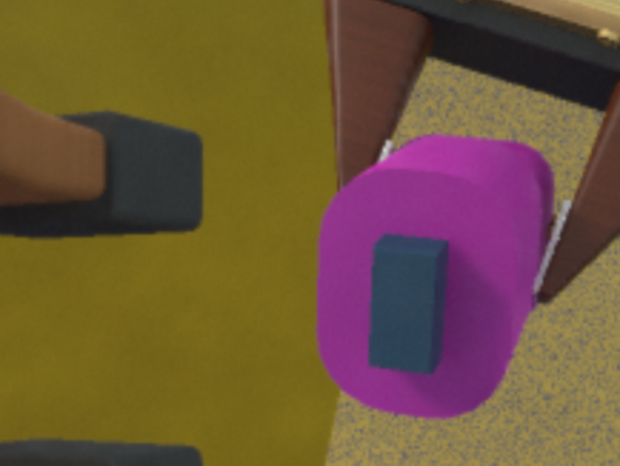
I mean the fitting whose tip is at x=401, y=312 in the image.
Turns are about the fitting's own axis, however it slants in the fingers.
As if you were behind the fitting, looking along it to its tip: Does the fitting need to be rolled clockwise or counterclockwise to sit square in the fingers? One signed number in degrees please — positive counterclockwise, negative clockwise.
+13
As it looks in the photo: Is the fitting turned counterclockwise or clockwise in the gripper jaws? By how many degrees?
Counterclockwise, 13 degrees
